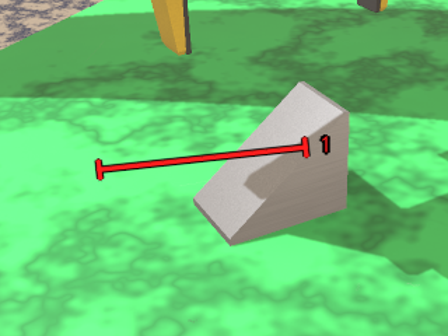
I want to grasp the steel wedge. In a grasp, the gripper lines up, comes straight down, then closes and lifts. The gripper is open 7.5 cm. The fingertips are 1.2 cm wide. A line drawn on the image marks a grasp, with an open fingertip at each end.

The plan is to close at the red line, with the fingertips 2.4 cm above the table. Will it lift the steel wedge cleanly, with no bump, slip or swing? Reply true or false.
false
